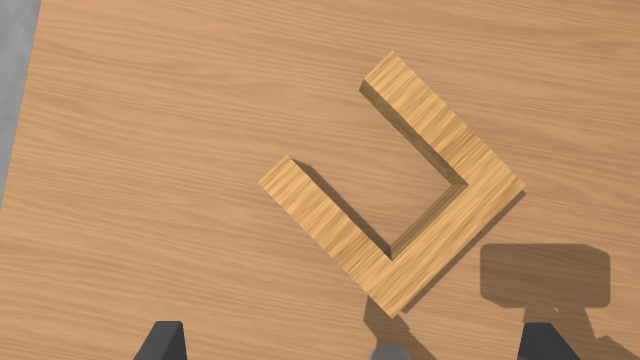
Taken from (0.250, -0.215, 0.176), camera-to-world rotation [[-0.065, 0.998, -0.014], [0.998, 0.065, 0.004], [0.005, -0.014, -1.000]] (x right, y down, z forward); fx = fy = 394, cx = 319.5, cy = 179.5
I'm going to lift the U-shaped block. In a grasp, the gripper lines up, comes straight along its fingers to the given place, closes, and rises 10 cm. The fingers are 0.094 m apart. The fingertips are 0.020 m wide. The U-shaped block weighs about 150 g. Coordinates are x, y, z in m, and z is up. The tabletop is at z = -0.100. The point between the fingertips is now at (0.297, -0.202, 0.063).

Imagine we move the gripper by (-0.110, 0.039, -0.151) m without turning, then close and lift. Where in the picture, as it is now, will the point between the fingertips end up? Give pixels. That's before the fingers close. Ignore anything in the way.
(400, 97)

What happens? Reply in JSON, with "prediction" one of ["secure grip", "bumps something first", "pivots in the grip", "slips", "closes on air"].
{"prediction": "secure grip"}

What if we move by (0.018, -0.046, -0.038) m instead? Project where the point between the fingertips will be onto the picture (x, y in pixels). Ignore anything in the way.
(219, 350)

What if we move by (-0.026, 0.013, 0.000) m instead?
(401, 264)
